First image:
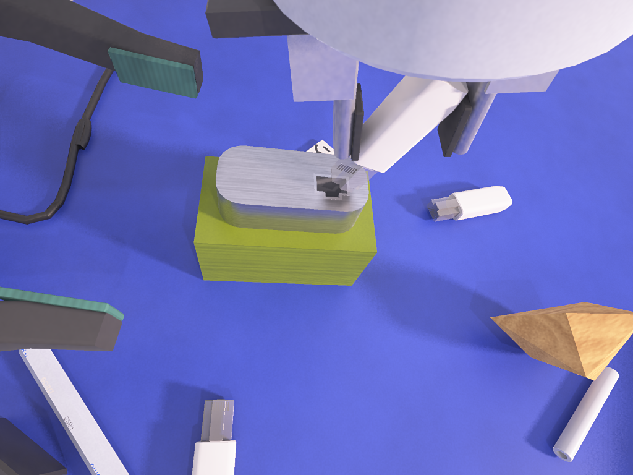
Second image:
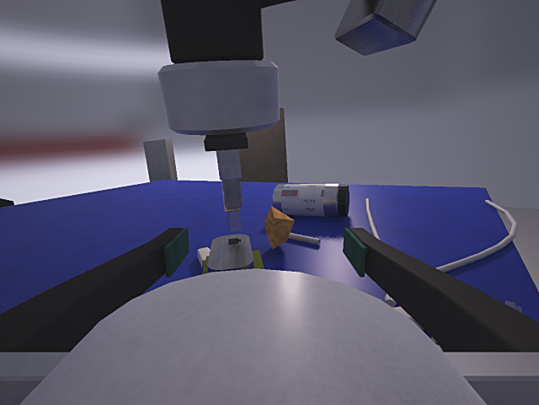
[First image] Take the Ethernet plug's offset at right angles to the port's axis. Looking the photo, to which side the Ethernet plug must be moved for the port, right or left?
Left
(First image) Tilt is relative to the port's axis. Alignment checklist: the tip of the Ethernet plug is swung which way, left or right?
left
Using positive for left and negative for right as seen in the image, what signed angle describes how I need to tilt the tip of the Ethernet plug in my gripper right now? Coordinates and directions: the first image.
-17°
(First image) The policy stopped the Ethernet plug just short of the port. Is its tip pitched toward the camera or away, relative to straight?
Its tip is pitched toward the camera.
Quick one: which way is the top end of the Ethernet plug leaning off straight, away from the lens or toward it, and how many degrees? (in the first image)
Away from the lens, 6°
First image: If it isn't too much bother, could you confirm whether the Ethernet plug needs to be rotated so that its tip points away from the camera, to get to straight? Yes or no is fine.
Yes
